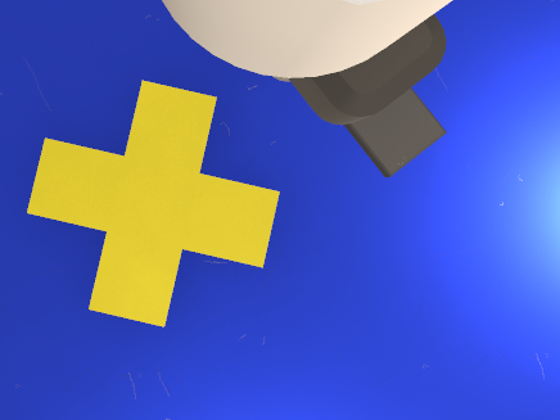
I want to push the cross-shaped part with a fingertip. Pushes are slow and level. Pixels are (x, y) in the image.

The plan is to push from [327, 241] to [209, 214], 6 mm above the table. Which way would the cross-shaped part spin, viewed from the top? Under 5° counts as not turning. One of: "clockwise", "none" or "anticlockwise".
none
